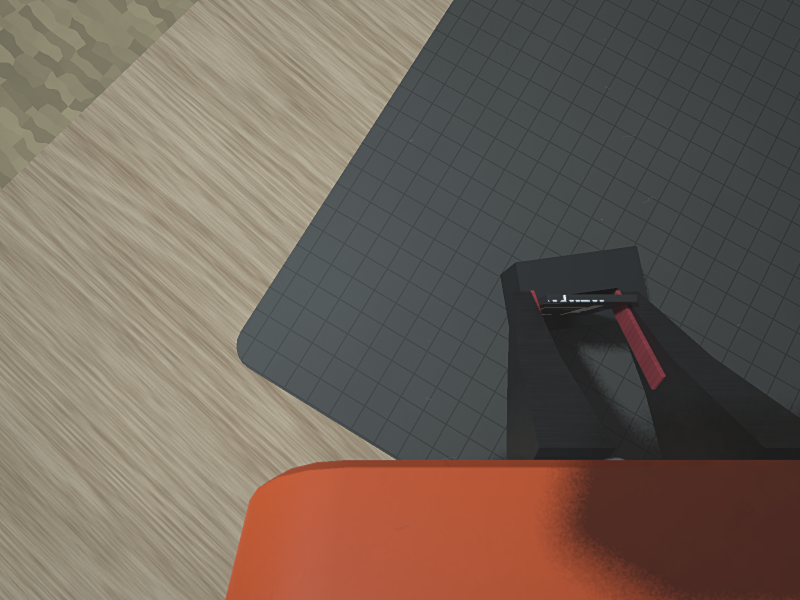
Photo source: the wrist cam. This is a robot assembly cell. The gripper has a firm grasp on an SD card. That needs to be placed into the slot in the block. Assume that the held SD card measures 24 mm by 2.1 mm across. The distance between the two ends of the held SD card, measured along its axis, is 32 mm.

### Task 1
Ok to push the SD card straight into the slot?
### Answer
No. Twist the SD card 8° counterclockwise, as seen from its back end. Shift the SD card 2 mm up in the image and 15 mm away from the camera. Then guide it straight in.

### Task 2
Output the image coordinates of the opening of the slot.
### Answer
(584, 295)

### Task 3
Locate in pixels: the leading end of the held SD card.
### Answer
(550, 311)

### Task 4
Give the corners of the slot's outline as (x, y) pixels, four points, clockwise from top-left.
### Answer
(549, 297), (617, 287), (619, 294), (551, 304)

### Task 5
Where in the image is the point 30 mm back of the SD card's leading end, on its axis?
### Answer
(589, 299)

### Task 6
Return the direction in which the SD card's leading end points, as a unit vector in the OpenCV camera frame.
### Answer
[0.00, 0.14, 0.99]

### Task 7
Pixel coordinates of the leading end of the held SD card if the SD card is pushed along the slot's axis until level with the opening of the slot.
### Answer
(547, 312)

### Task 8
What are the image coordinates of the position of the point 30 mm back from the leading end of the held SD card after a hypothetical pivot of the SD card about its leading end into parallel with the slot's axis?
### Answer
(589, 300)
